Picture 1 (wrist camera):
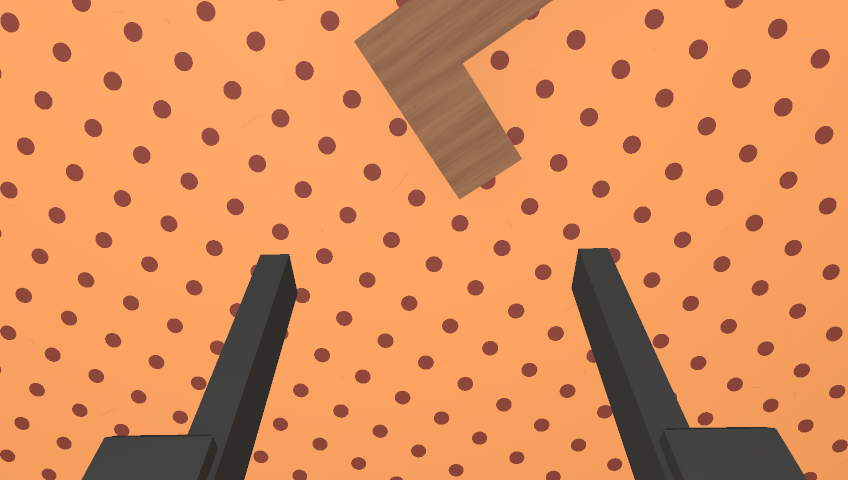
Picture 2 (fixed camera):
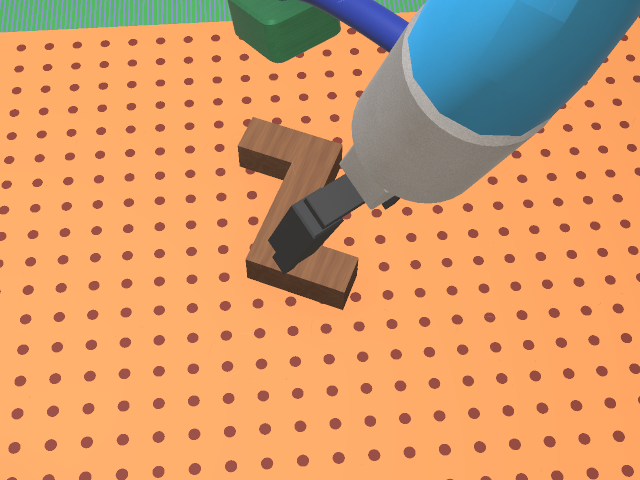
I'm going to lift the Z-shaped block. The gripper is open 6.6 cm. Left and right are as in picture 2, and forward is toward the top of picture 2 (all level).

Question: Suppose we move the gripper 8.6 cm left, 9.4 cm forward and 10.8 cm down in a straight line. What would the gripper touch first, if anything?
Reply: The Z-shaped block
